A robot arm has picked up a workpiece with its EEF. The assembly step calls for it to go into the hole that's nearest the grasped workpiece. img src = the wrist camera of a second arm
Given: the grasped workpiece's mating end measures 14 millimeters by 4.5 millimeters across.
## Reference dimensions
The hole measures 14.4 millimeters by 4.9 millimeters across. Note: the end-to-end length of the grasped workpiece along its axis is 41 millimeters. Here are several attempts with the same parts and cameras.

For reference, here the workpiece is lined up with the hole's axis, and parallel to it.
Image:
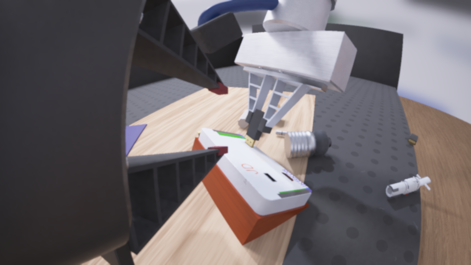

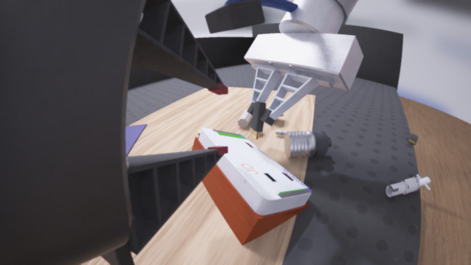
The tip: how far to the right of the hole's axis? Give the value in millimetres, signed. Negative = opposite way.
+3.4
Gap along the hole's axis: 10.5 mm

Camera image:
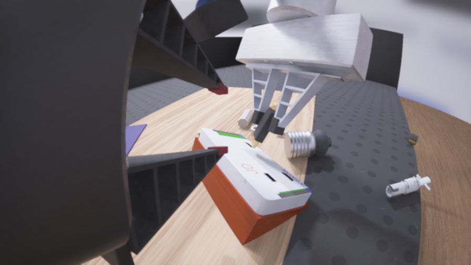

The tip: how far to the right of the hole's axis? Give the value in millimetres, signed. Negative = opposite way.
+4.0
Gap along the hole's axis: 7.5 mm

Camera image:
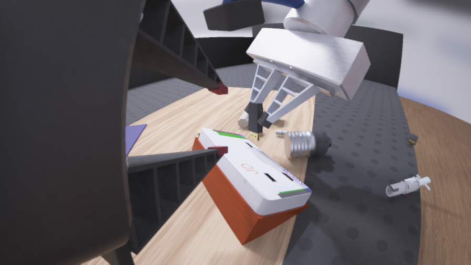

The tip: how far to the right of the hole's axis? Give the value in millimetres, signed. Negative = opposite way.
+4.1
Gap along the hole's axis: 9.6 mm
